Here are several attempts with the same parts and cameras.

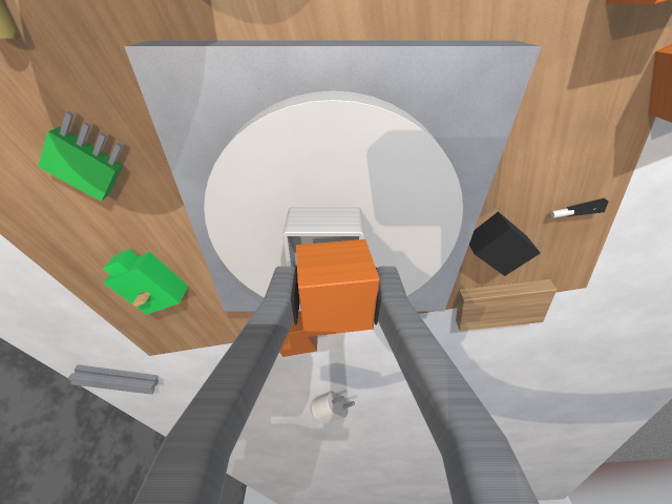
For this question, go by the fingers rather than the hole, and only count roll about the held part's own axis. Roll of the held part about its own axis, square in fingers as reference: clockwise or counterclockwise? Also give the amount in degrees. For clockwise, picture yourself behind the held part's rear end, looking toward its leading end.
0°
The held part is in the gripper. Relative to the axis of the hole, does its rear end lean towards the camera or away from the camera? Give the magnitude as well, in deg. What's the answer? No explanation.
Towards, 2°
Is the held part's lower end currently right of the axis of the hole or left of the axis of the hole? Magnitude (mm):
Right, 3.6 mm

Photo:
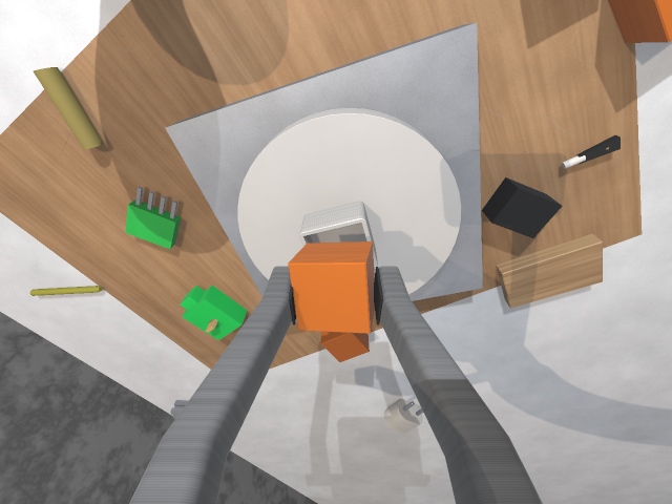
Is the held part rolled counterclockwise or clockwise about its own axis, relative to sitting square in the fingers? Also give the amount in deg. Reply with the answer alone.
Counterclockwise, 5°
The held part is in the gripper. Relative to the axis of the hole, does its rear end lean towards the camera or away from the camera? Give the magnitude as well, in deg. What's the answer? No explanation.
Towards, 14°
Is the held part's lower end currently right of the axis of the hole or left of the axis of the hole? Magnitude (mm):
Right, 1.2 mm

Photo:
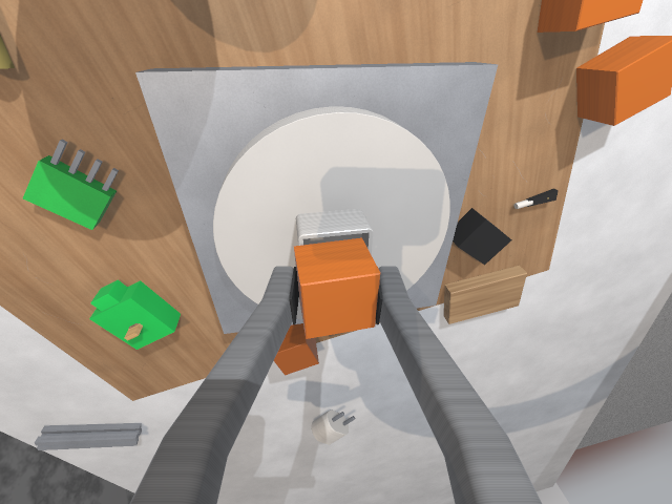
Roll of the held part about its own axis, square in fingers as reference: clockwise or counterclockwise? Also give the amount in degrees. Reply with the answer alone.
0°
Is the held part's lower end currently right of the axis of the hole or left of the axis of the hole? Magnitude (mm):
Left, 4.6 mm

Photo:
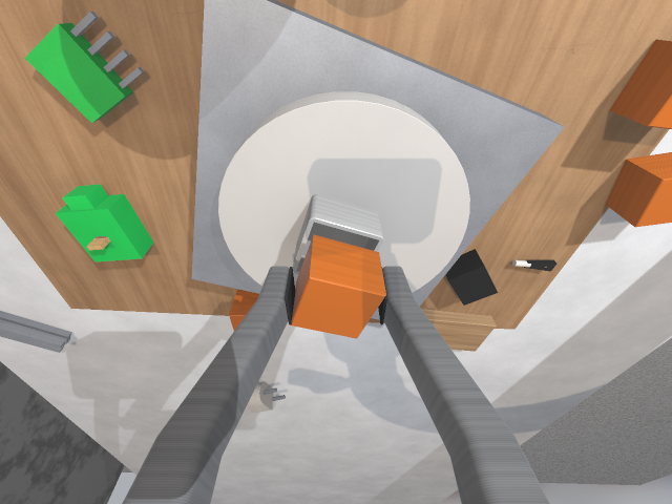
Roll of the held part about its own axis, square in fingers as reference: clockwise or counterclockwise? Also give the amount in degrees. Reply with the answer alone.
Clockwise, 19°
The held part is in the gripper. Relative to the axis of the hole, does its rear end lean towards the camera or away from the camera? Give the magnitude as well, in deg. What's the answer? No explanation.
0°
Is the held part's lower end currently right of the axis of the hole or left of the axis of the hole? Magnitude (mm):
Left, 0.2 mm

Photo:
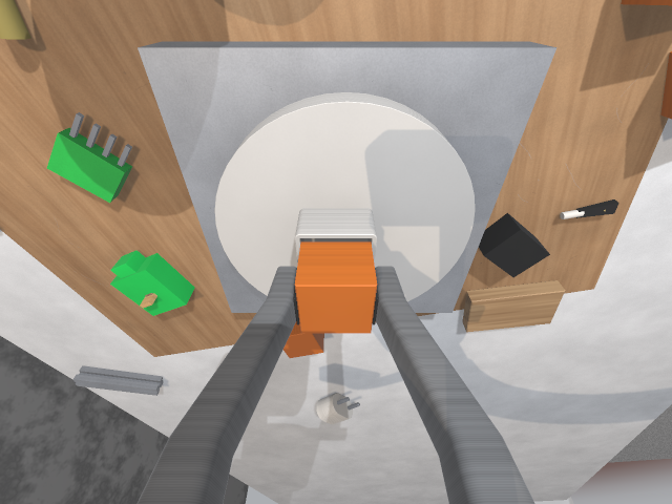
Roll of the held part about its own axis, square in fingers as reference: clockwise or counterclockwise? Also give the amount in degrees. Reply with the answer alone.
0°
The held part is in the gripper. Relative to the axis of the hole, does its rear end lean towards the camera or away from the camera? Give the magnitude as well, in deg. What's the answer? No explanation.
0°
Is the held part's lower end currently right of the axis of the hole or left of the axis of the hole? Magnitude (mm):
0.0 mm

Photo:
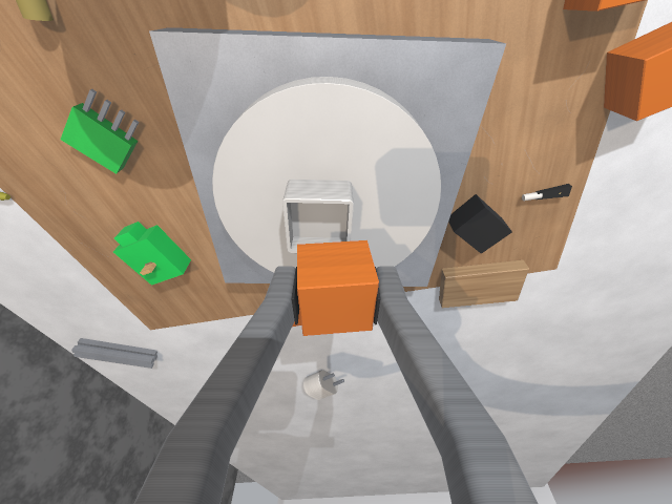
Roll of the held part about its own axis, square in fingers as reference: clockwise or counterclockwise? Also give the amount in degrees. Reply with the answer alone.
0°
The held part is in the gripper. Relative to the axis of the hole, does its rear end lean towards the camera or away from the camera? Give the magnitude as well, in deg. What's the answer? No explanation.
0°
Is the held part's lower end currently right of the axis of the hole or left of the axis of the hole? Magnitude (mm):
Right, 8.3 mm

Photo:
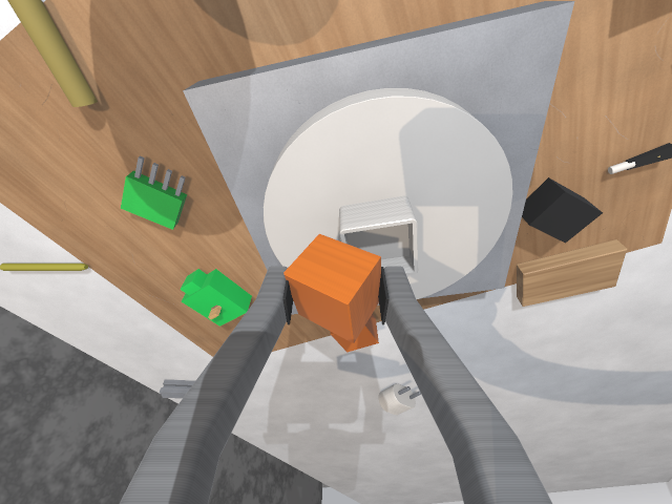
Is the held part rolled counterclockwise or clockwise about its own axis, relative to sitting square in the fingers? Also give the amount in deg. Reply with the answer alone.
Counterclockwise, 7°
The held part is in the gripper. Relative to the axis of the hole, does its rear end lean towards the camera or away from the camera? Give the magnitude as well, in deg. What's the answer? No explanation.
Away, 4°
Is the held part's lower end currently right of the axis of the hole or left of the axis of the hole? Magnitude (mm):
Left, 15.2 mm

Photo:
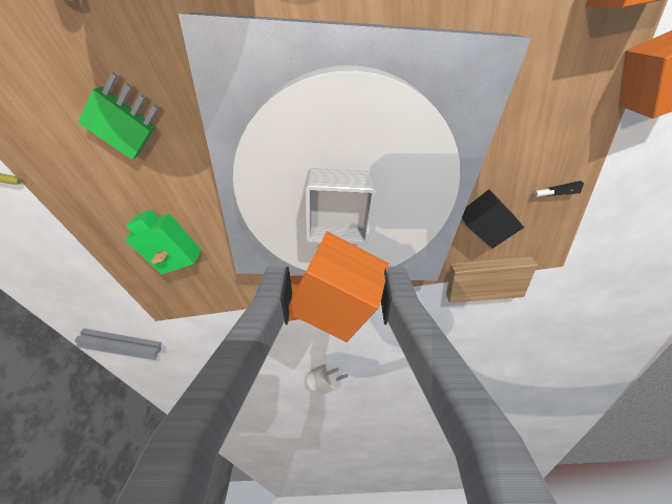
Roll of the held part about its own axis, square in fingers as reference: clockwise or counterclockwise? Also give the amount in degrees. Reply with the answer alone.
Clockwise, 23°
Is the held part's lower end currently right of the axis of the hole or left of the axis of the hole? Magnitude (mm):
Right, 2.4 mm
